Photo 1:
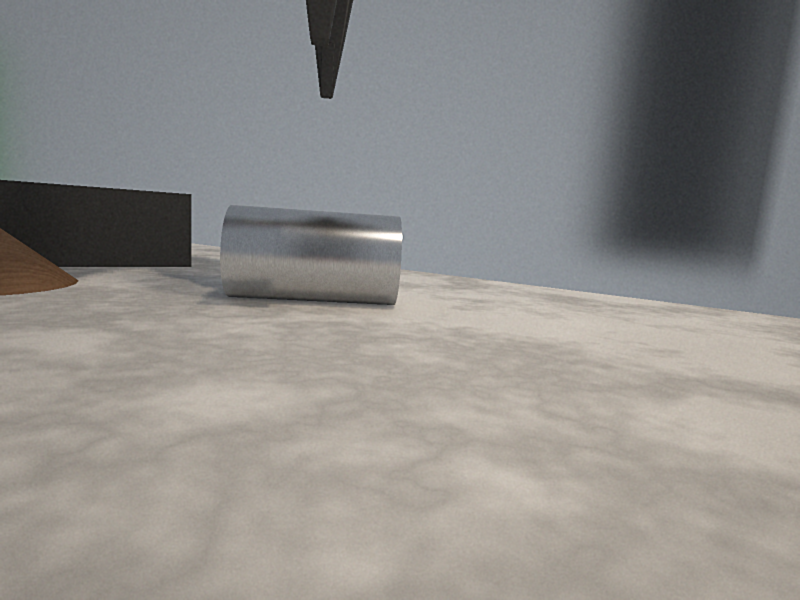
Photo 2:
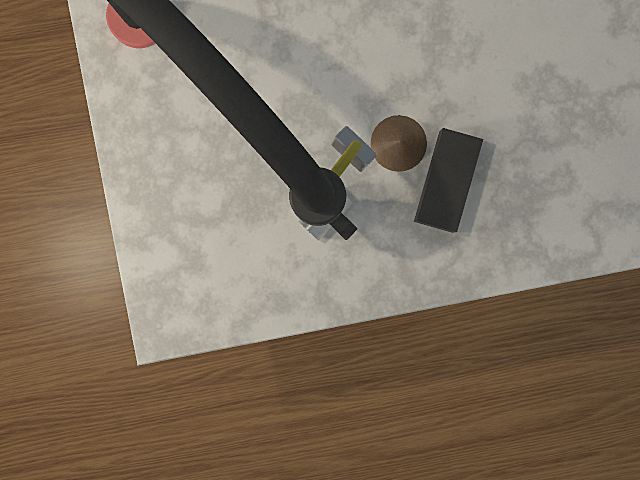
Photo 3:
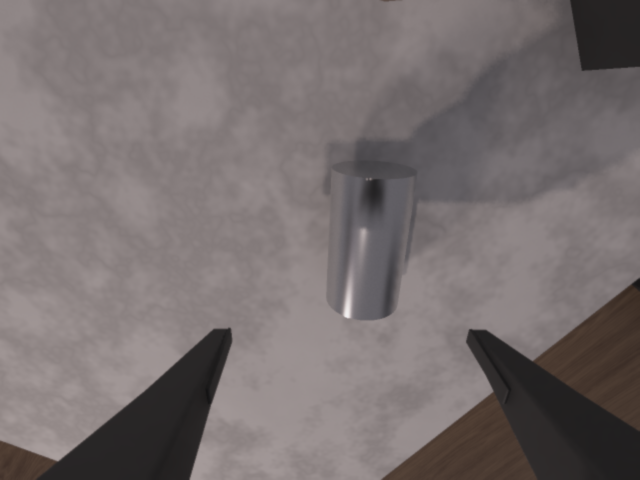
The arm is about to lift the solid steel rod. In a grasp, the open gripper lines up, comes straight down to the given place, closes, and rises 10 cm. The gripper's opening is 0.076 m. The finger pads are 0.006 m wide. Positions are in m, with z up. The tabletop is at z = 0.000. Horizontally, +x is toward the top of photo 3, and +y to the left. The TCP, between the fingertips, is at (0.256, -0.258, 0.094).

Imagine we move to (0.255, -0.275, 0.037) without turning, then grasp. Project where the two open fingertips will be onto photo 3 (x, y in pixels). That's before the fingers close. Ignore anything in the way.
(295, 255) and (453, 257)

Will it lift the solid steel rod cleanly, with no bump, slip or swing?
No

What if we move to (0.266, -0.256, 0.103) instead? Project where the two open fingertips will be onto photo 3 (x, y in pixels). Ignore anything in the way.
(212, 327) and (478, 328)

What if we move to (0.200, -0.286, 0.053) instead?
(318, 368) and (469, 369)
